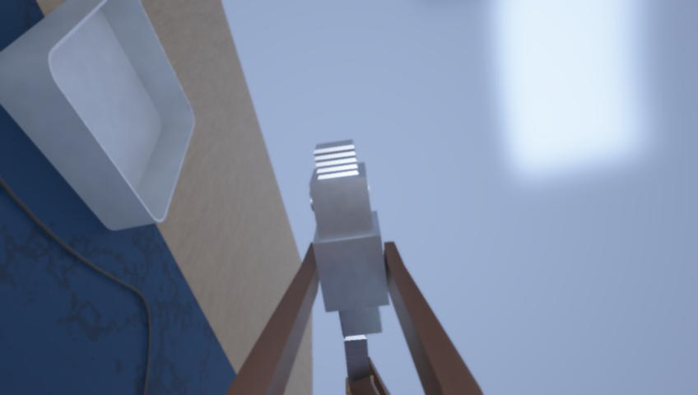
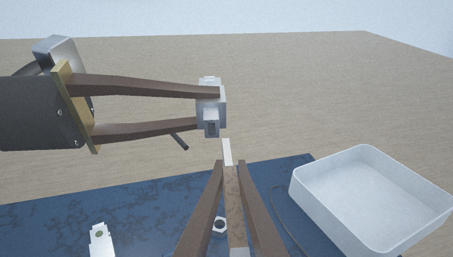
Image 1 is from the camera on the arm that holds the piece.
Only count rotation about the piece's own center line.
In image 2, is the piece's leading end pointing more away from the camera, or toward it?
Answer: toward
